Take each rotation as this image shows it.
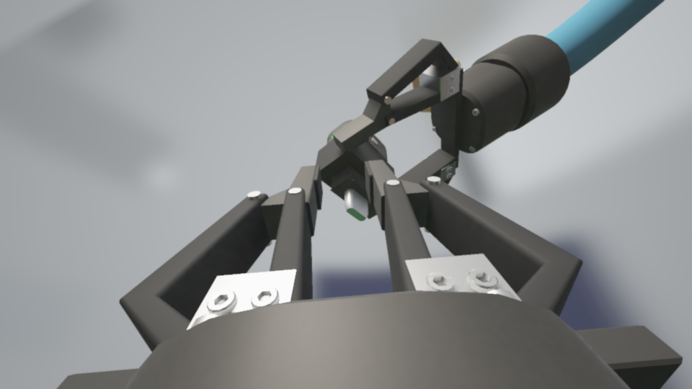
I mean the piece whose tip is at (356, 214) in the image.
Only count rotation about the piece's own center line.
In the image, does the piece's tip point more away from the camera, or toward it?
Toward

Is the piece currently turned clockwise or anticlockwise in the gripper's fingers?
Anticlockwise
